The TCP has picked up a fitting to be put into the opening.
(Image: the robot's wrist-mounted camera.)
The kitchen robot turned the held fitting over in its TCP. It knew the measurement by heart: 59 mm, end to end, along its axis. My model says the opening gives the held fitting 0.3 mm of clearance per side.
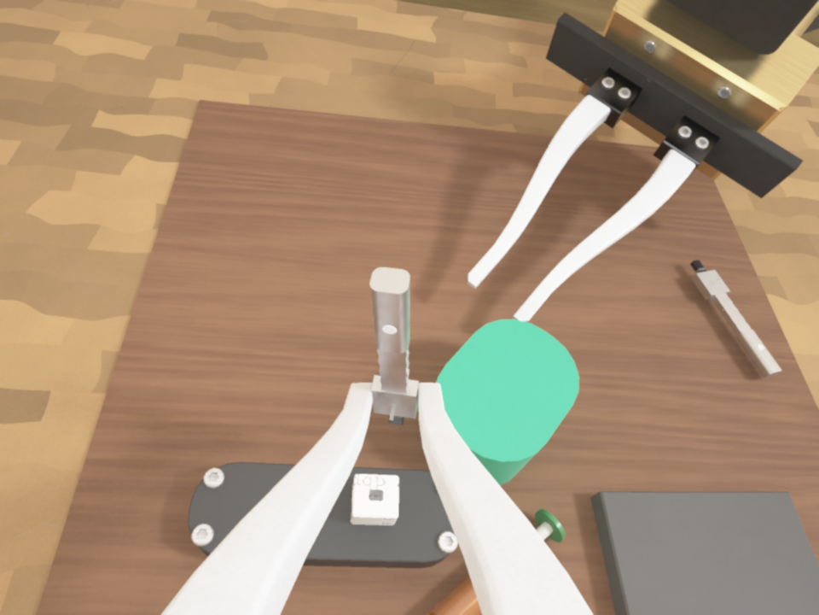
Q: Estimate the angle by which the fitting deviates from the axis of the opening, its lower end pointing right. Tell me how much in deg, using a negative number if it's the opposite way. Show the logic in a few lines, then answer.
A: Lower end at (396, 419)
50 mm back along its center line: (391, 309)
If it were straight, that would be at (427, 315)
The difference has a component of 36.6 px left
At about 5.43 px/mm, that's 36.6 / 5.43 = 6.7 mm
Its tail end leans asin(6.7 / 50) = 8° that way, so its lower end points right
Answer: 8

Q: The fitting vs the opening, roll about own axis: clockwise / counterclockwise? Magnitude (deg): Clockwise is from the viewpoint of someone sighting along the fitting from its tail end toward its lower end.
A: 9 deg clockwise

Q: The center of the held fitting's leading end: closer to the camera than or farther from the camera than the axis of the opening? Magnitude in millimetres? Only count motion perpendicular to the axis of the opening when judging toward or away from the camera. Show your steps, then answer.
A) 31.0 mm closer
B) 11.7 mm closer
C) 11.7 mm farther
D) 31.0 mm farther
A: Lower end at (396, 419), opening at (376, 495)
Gap along the axis ≈ 28.9 mm
Pushed straight in, it lands at (385, 456)
Its miss has a component of 39.5 px farther from the camera
Scale that way ≈ 3.37 px/mm
Offset = 39.5 / 3.37 = 11.7 mm
Answer: C

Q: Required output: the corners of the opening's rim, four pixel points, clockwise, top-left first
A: (369, 489), (383, 489), (383, 501), (368, 500)

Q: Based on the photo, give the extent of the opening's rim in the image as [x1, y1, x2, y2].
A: [368, 489, 383, 501]

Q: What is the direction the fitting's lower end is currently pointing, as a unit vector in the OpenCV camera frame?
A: [0.00, 0.58, 0.82]
